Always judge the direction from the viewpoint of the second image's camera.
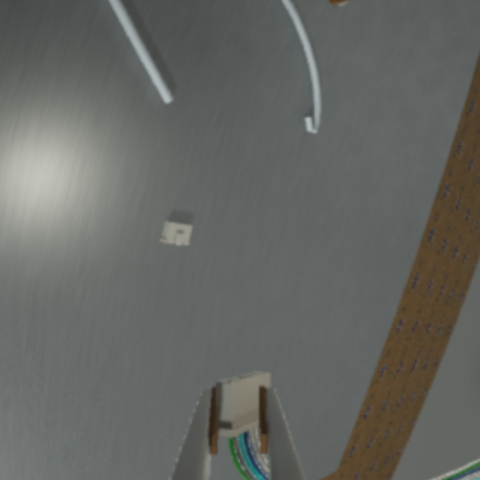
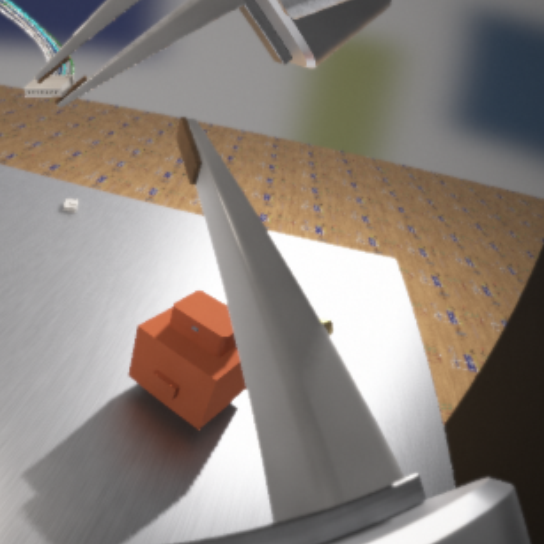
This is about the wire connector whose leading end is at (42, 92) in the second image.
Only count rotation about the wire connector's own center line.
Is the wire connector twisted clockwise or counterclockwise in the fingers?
clockwise

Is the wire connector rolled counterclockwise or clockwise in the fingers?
clockwise

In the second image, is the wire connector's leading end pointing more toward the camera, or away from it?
toward
